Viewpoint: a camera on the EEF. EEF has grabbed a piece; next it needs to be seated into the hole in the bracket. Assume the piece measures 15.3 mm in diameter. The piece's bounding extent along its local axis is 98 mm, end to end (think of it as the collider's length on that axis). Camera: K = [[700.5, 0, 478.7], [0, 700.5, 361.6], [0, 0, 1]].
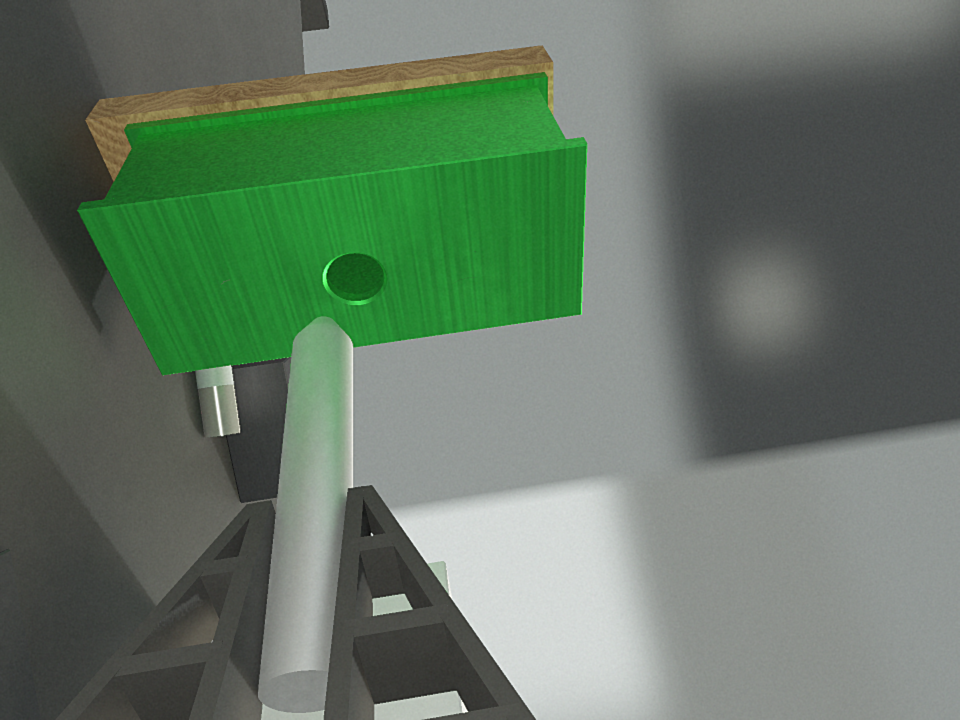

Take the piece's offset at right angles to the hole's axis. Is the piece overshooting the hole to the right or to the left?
left
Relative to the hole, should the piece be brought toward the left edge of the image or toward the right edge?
It should be brought toward the right edge.
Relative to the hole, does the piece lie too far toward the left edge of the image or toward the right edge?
It lies too far toward the left edge.
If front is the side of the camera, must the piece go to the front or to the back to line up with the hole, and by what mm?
To the front, 9.4 mm.
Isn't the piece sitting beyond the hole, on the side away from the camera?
Yes
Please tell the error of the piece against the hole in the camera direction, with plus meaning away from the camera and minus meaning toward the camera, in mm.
+9.4 mm
